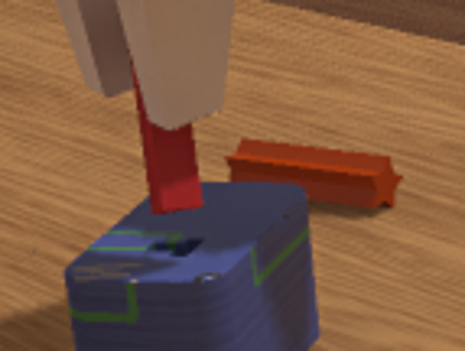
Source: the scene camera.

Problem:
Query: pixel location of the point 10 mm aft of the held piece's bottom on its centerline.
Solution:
x=164, y=156
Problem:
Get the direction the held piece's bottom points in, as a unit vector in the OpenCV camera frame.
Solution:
[0.14, 0.98, 0.17]
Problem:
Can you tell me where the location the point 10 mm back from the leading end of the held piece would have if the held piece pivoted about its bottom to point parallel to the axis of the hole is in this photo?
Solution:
x=165, y=158
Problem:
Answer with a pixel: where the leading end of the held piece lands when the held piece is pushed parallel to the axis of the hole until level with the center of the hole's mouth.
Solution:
x=178, y=262
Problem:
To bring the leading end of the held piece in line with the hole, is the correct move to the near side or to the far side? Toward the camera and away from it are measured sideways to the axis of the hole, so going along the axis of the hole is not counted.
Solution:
far side
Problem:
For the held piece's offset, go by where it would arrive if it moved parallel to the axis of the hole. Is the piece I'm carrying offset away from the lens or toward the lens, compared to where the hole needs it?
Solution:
It's offset toward the lens.
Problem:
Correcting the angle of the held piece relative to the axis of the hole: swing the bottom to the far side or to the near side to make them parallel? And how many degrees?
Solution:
far side, 19°
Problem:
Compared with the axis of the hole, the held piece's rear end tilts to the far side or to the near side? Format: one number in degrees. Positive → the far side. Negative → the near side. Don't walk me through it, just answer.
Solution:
19
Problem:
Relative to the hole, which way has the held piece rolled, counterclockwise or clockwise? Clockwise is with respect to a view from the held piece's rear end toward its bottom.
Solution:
clockwise
